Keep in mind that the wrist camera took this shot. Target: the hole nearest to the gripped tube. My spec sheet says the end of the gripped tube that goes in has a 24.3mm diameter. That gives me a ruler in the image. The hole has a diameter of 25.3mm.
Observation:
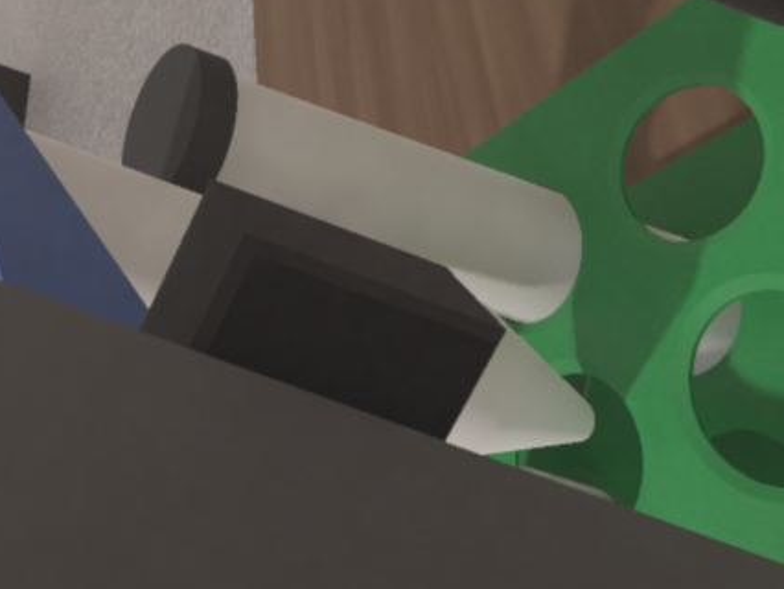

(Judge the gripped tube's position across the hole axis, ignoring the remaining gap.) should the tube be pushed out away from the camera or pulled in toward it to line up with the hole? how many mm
pushed out away from the camera, 3.4 mm
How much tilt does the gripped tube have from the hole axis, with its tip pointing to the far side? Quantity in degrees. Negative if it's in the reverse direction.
-2
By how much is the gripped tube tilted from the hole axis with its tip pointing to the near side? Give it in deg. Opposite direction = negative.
+2
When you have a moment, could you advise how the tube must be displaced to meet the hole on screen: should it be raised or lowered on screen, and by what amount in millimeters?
Lowered, 5.3 mm
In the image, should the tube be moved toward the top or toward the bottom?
Bottom
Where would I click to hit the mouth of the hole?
(570, 454)
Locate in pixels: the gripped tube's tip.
(579, 420)
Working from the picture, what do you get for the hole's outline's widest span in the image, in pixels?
174 px
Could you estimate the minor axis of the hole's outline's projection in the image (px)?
126 px
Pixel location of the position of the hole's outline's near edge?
(637, 478)
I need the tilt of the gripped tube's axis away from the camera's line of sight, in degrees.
50 degrees
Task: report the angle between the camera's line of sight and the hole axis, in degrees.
48 degrees
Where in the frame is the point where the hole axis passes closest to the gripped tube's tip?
(557, 449)
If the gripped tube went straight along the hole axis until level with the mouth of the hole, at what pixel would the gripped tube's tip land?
(592, 424)
